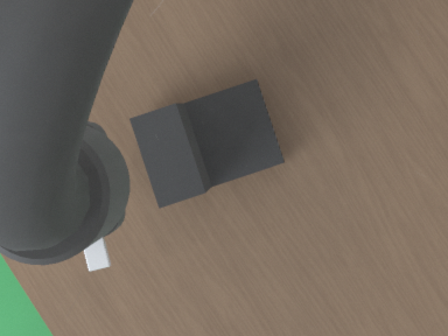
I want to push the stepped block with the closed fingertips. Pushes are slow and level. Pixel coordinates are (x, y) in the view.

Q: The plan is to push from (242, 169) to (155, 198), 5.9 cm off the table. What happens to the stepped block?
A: It slides, and turns clockwise by about 45° (seen from above).
